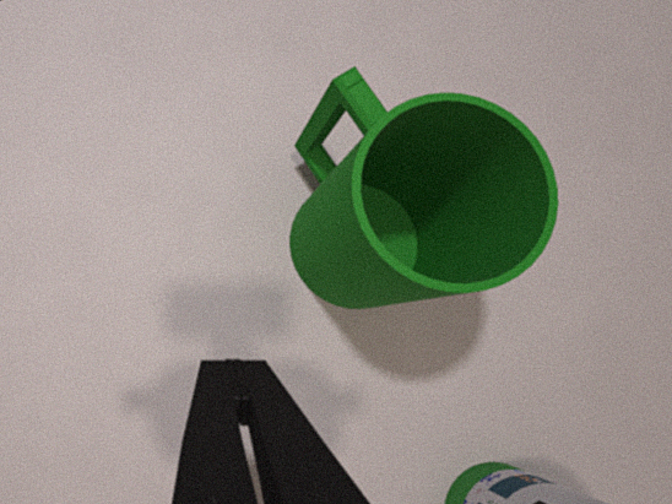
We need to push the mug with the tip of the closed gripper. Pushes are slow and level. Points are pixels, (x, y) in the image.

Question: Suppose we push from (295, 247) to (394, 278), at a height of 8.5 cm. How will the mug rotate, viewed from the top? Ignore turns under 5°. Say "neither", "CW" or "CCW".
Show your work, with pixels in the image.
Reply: In the image, it goes mostly right.
The center of mass is at (380, 216). Projected to the push's height, it's at (424, 190).
The push's line passes below the center of mass.
Pushing right, below the center of mass, turns it counterclockwise.
Answer: CCW
